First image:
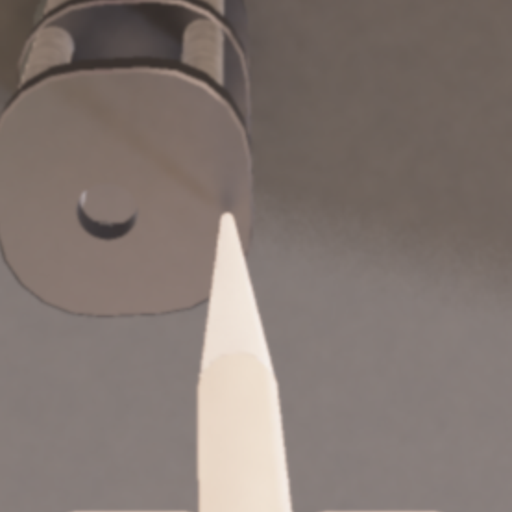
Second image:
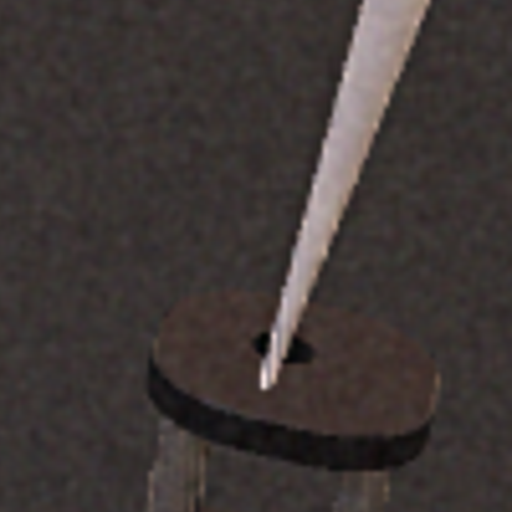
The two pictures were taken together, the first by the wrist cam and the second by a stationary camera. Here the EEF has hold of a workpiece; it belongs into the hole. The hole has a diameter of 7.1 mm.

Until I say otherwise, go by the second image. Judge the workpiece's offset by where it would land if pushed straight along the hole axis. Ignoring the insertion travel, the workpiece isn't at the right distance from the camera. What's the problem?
It's too close to the camera.
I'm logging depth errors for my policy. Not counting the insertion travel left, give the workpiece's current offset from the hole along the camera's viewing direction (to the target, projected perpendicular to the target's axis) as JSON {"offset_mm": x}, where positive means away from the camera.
{"offset_mm": -13.8}
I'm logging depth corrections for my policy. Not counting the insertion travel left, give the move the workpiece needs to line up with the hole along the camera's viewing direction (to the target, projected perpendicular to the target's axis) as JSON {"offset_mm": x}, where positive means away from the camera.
{"offset_mm": 13.8}
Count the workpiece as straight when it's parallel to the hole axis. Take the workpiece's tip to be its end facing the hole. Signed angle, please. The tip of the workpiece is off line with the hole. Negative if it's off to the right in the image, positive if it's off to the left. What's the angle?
6°
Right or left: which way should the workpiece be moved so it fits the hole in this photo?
right
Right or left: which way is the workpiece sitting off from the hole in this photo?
left
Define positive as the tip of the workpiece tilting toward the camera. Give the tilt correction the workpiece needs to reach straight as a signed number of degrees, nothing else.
2
